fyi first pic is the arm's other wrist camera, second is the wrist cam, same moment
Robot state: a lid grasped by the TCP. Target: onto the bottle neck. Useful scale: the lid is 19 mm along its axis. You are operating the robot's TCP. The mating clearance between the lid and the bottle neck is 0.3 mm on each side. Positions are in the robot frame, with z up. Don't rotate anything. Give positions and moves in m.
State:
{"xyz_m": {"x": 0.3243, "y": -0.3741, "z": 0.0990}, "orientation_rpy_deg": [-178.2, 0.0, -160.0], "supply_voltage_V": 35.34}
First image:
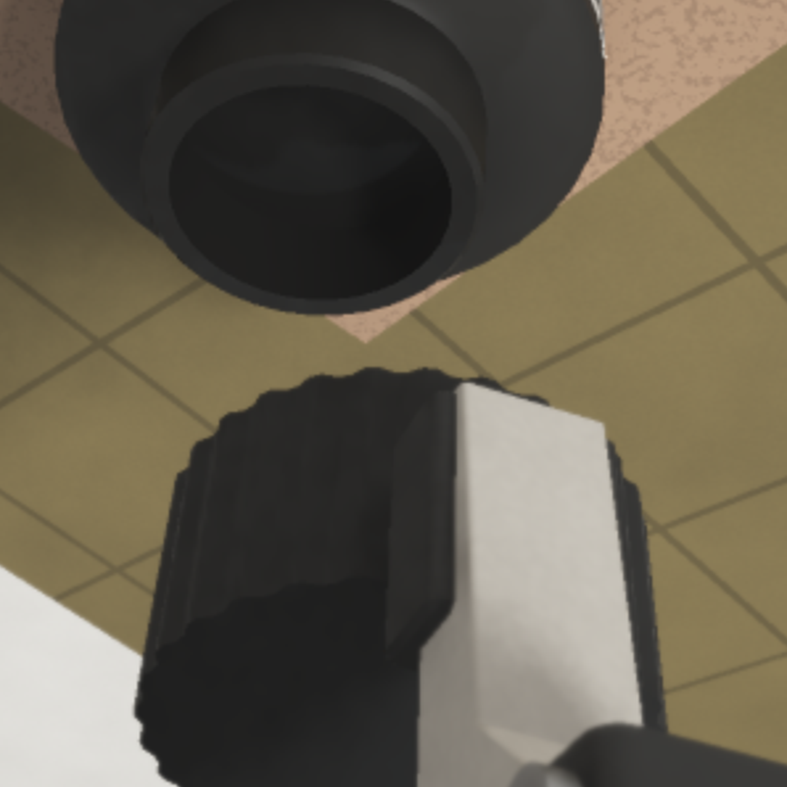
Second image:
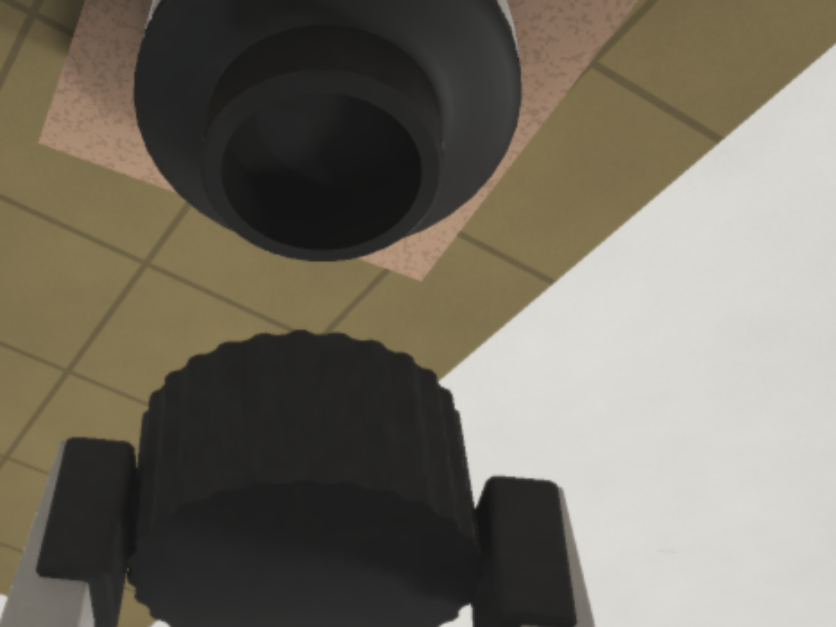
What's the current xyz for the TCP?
{"x": 0.3243, "y": -0.3741, "z": 0.0990}
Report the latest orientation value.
[-178.2, 0.0, -160.0]
